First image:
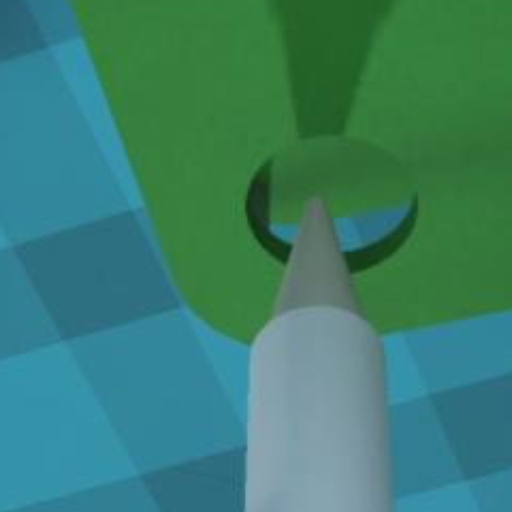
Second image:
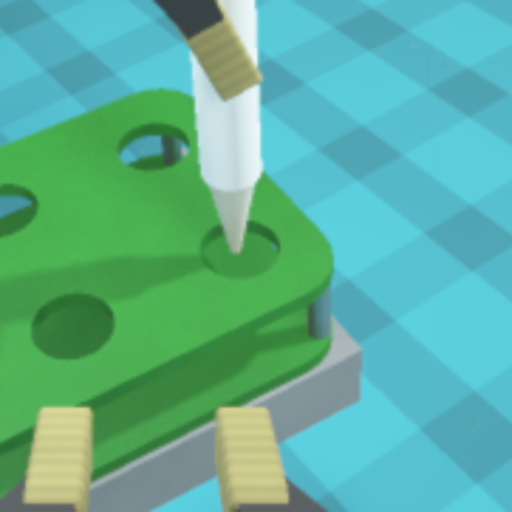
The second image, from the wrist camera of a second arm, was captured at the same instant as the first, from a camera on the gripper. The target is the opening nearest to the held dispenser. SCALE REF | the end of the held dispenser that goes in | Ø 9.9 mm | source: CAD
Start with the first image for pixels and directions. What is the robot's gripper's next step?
It's lined up and straight, so push it straight in.
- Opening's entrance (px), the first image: (331, 207)
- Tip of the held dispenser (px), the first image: (316, 205)
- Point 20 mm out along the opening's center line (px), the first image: (335, 338)
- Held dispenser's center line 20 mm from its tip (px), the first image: (317, 338)
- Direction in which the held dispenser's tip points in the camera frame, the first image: [0.00, -0.53, 0.85]
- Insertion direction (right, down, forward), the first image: [0.00, -0.52, 0.85]
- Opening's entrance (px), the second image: (239, 248)
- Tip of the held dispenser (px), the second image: (235, 250)
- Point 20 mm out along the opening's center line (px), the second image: (235, 179)
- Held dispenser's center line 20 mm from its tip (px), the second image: (231, 180)
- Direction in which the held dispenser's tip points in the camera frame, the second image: [0.10, 0.77, 0.63]
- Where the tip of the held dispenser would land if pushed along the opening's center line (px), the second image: (236, 255)
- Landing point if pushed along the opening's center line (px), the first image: (316, 196)
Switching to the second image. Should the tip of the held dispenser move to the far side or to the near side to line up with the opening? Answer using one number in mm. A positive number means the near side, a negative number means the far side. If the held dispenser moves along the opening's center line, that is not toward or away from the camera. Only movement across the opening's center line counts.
-1.8
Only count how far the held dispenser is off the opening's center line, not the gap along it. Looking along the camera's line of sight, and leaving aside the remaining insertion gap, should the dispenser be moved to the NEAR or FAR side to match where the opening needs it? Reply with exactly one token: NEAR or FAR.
FAR
